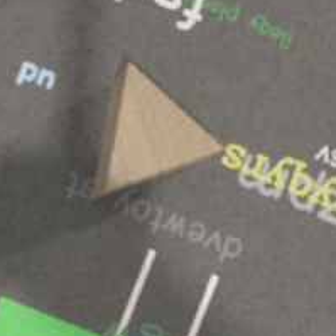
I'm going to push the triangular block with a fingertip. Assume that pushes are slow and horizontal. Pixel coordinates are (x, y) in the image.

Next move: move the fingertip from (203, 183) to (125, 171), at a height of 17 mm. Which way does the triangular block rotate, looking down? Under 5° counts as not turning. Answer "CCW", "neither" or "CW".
CW
